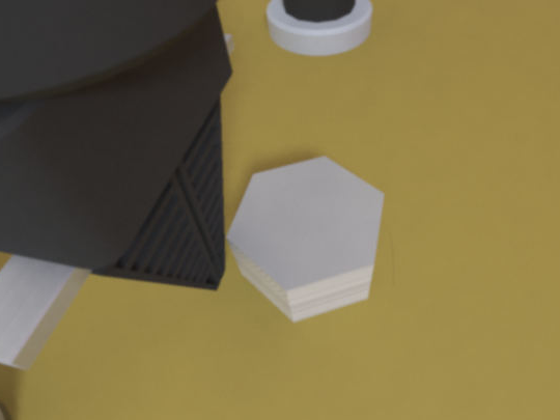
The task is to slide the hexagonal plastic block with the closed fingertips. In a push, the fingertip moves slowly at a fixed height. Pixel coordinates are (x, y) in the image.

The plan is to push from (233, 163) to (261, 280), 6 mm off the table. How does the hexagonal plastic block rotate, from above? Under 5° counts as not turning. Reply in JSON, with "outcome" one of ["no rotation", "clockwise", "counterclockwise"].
{"outcome": "counterclockwise"}
